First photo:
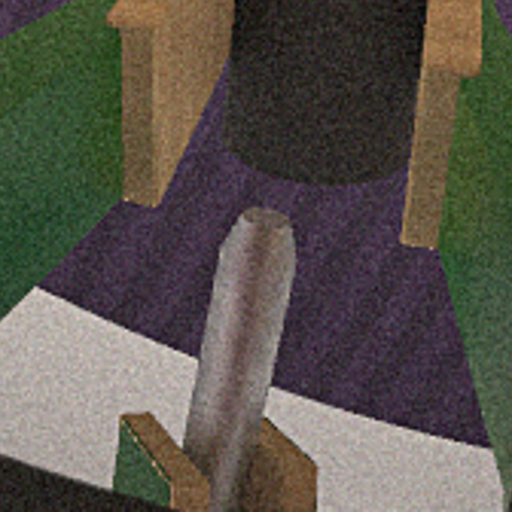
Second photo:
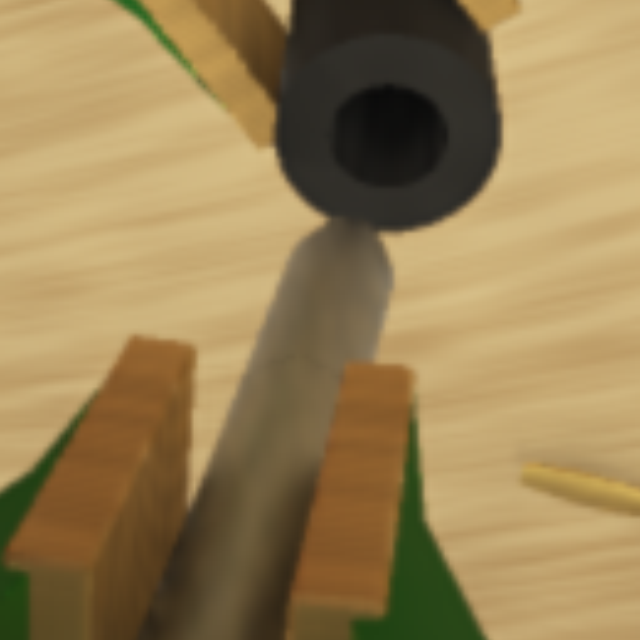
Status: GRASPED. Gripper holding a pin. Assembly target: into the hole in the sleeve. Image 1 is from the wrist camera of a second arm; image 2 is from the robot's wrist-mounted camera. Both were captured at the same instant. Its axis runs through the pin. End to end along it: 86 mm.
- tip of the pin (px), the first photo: (266, 218)
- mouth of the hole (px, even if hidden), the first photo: (315, 142)
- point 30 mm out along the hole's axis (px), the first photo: (296, 304)
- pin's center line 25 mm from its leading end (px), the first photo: (239, 348)
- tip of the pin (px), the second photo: (349, 245)
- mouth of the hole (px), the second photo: (388, 137)
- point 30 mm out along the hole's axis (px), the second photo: (388, 279)
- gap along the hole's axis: 16 mm
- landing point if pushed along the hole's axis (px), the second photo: (352, 173)
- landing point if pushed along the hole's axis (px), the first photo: (275, 129)
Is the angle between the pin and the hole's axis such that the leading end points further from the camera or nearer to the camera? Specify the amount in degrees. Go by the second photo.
4.3° further
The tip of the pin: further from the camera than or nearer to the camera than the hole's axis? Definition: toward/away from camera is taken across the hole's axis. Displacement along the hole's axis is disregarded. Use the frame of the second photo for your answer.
further
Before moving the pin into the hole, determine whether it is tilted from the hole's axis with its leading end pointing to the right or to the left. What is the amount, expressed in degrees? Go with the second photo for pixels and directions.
6.9° right
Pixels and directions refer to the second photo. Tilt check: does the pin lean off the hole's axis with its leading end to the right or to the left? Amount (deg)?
6.9° right
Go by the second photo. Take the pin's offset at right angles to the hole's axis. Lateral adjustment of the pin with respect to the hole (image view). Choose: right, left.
Right
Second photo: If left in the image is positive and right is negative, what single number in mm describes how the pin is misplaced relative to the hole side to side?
+4 mm
